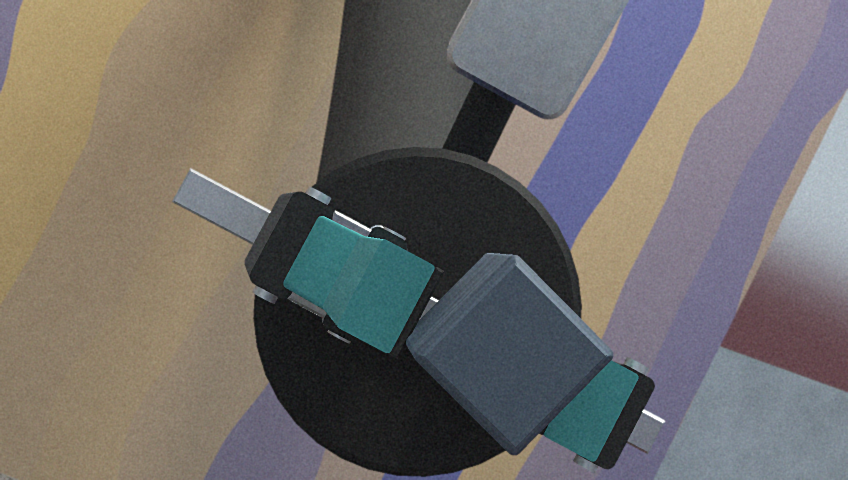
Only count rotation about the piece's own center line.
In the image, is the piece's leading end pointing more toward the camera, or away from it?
Toward
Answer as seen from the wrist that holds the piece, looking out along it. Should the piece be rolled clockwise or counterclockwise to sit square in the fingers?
Clockwise
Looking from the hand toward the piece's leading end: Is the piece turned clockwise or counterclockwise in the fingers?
Counterclockwise
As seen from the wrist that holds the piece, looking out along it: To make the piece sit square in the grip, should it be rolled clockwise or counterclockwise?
Clockwise
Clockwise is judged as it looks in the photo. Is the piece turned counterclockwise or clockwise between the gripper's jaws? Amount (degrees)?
Clockwise, 17°
